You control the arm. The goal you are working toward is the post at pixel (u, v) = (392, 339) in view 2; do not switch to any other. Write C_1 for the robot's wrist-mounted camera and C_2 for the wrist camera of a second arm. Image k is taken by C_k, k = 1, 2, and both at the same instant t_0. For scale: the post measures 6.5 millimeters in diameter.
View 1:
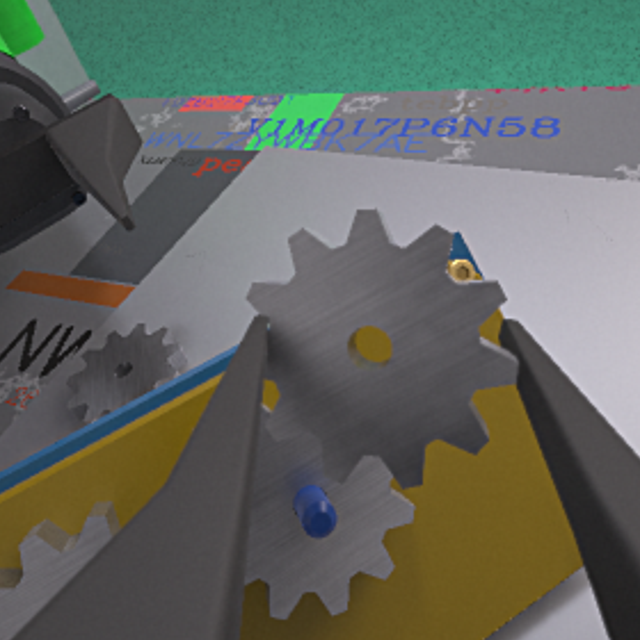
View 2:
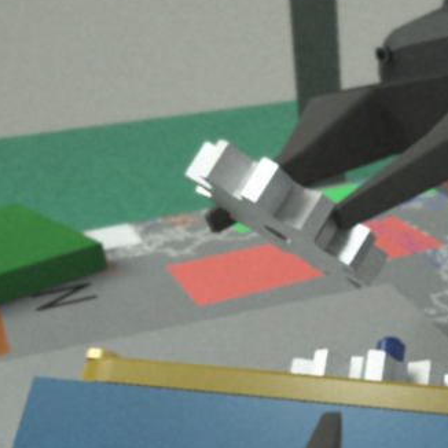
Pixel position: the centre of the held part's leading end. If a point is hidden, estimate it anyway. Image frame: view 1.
x=376, y=341
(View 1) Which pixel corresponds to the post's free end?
x=321, y=522
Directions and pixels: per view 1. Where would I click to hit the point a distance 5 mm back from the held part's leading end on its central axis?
x=372, y=345
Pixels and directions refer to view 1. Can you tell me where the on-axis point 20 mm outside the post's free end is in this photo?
x=349, y=575
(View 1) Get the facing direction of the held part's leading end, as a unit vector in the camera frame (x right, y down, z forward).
[0.25, 0.03, 0.97]
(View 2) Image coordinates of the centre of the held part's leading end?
x=278, y=234
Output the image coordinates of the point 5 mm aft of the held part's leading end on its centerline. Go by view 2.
x=291, y=214
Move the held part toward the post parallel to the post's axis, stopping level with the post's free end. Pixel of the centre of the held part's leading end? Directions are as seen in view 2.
x=267, y=288
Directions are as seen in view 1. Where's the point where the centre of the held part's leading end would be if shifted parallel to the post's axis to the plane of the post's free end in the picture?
x=357, y=337
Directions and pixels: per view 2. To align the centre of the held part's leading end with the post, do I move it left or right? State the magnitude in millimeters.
Right, 27.7 mm
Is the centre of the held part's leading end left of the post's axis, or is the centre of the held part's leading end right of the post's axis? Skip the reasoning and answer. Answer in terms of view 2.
Left
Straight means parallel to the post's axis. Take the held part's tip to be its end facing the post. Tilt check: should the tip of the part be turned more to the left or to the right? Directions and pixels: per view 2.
right
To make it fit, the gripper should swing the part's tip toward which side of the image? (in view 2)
Right
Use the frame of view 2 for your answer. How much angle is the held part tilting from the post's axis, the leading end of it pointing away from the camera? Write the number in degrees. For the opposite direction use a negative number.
14
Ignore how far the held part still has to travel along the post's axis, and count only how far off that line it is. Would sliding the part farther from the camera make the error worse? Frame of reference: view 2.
No
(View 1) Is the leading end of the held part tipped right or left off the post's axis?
Right
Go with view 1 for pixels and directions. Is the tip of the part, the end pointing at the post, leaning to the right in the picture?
Yes
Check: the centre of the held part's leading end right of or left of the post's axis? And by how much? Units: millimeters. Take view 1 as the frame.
Right, 7.0 mm
